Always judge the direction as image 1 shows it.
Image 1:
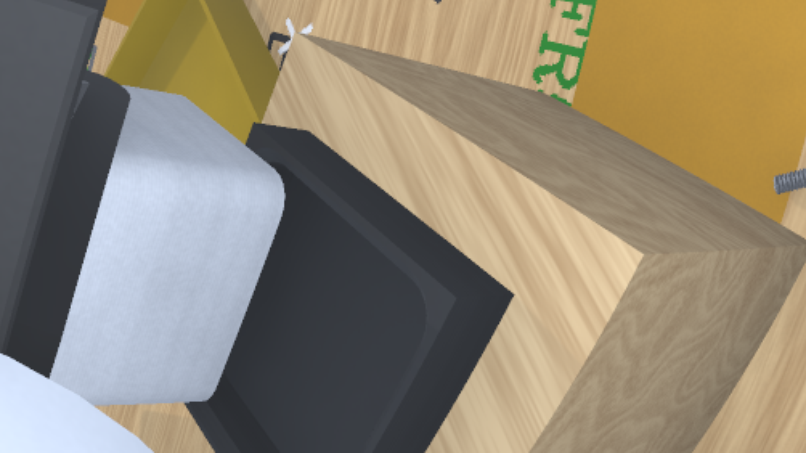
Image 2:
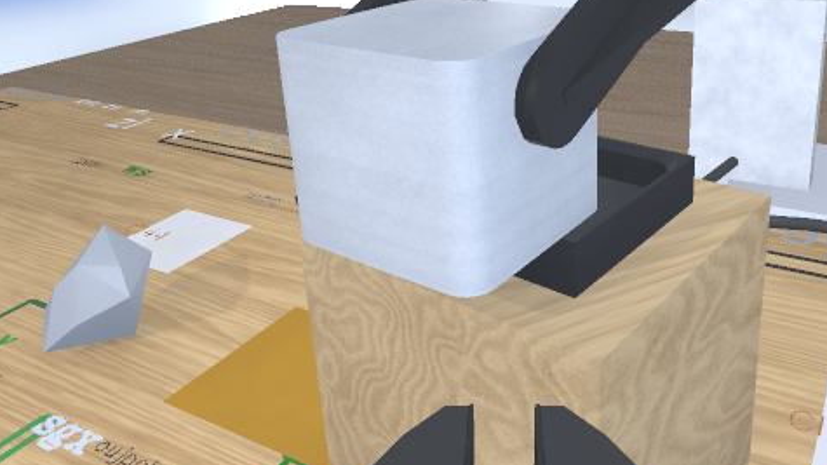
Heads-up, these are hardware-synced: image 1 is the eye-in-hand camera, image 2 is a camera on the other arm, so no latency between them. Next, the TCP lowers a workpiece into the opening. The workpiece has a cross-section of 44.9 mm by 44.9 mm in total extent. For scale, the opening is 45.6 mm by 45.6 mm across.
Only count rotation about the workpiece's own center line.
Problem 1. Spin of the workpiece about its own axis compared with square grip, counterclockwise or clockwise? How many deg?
2.8° counterclockwise
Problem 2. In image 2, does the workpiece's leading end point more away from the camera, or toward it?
Away
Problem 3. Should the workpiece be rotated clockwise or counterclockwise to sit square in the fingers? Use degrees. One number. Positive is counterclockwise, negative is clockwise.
-2.8
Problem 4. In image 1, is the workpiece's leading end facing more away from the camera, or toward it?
Away
